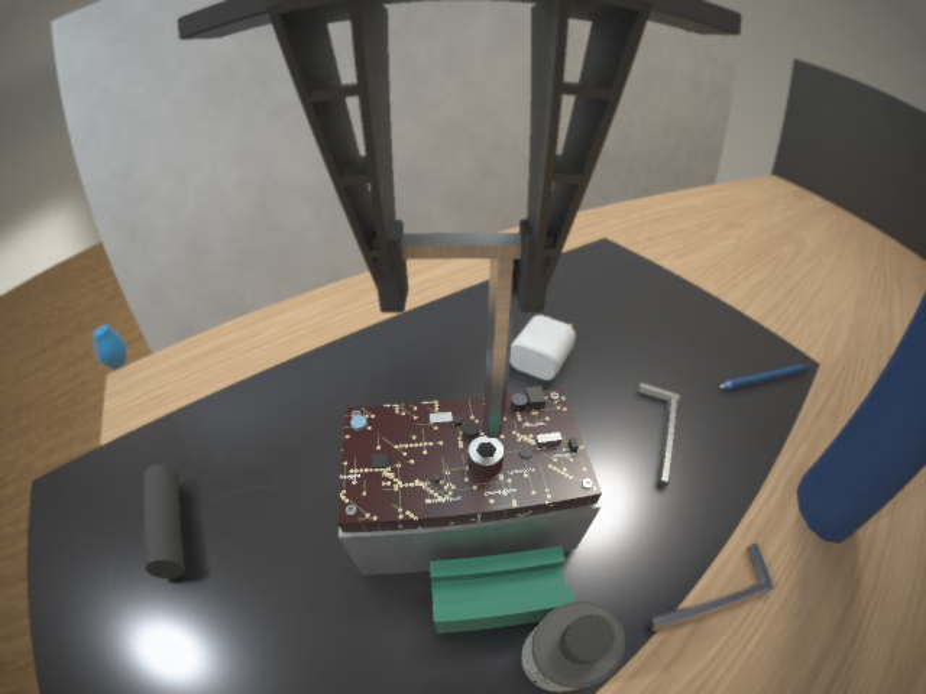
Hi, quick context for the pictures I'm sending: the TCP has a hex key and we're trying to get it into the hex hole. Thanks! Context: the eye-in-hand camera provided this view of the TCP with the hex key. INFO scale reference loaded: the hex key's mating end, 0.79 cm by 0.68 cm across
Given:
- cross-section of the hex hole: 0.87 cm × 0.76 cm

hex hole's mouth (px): x=486, y=449
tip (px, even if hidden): x=492, y=432
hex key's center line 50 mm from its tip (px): x=500, y=329
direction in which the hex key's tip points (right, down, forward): [0.01, 0.77, 0.64]
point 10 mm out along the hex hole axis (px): x=487, y=434
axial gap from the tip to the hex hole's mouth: 10 mm
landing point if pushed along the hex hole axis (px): x=490, y=447
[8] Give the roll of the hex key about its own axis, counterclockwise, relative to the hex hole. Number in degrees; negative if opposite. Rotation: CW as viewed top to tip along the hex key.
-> -7.1
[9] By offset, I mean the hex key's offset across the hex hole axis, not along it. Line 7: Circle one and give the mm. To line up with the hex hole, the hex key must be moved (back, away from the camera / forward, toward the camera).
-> Forward, toward the camera, 1 mm
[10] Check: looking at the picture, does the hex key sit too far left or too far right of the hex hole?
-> Too far right
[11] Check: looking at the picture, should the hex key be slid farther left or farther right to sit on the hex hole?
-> Farther left
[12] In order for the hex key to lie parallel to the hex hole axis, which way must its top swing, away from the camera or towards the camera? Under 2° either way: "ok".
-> ok
